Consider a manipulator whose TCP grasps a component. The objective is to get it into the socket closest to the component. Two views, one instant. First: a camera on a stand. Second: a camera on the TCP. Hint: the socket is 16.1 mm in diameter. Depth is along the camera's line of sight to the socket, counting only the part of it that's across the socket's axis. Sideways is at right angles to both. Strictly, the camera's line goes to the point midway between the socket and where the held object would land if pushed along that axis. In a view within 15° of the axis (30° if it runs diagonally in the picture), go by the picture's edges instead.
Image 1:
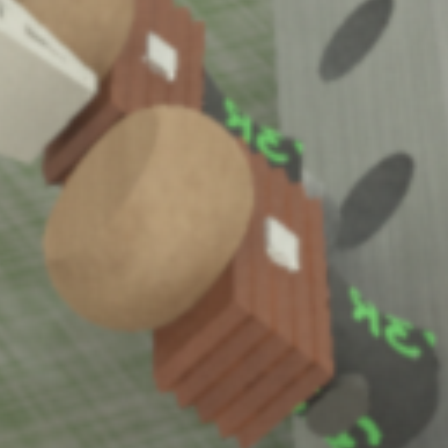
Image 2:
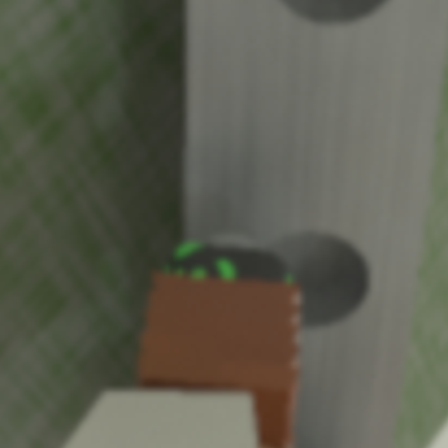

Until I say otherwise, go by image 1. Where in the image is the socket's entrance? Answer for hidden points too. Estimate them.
(371, 201)
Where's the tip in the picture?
(314, 244)
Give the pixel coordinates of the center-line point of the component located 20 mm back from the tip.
(209, 163)
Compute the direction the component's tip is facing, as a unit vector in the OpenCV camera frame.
[0.78, 0.49, 0.38]
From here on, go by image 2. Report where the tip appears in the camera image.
(229, 266)
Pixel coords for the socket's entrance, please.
(310, 281)
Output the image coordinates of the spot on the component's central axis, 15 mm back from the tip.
(223, 337)
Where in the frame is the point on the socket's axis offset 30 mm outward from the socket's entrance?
(313, 436)
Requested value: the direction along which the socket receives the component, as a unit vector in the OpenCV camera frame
[0.02, -0.42, 0.91]
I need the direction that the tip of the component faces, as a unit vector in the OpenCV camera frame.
[0.02, -0.42, 0.91]
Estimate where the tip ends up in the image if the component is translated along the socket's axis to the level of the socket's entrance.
(229, 266)
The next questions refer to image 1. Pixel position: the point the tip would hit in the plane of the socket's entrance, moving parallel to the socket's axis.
(315, 244)
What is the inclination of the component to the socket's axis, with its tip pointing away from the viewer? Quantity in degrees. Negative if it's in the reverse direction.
0
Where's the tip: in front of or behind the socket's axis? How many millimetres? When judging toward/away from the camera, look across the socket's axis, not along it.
behind, 6.1 mm
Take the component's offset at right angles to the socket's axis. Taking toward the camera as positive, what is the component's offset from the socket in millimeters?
-6.1 mm
